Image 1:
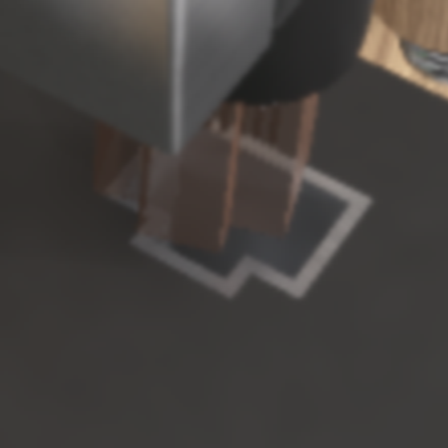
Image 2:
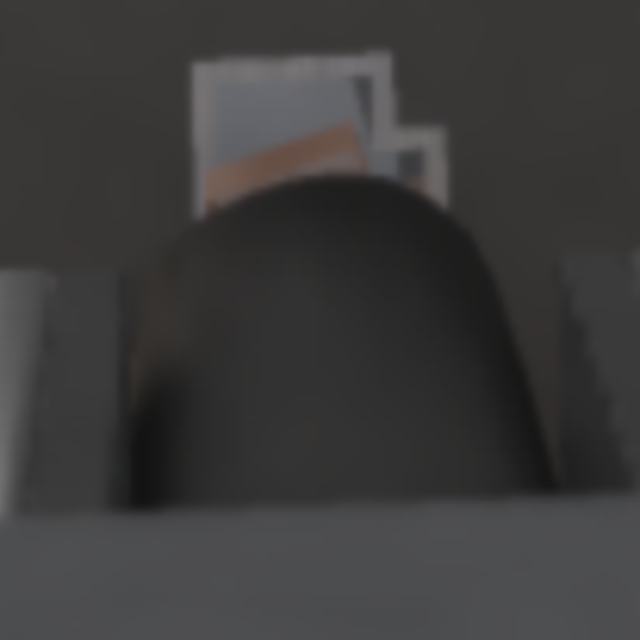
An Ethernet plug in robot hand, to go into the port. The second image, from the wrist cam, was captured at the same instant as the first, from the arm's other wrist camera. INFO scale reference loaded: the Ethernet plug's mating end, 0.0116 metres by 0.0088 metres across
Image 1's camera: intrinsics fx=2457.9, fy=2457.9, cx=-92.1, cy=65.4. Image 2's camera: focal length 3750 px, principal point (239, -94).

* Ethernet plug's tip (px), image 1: (201, 175)
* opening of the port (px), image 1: (237, 197)
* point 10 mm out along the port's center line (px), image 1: (247, 92)
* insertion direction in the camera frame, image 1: [0.04, 0.64, 0.77]
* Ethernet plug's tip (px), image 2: (322, 269)
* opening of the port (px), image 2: (296, 213)
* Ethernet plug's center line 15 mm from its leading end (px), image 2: (335, 379)
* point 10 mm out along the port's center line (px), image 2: (310, 279)
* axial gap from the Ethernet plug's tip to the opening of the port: 2 mm
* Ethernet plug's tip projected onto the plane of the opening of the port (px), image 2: (320, 258)
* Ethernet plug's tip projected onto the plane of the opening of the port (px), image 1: (199, 192)
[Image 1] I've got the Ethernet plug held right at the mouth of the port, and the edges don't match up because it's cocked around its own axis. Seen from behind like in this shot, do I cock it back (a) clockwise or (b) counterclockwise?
a
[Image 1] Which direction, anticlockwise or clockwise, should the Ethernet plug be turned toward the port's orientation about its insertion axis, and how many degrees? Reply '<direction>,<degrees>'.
clockwise,17
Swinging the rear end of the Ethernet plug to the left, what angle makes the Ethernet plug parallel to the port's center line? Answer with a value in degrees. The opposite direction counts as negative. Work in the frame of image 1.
+1
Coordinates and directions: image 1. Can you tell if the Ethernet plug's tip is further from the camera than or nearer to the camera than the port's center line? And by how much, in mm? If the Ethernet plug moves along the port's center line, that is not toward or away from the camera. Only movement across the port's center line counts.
0 mm
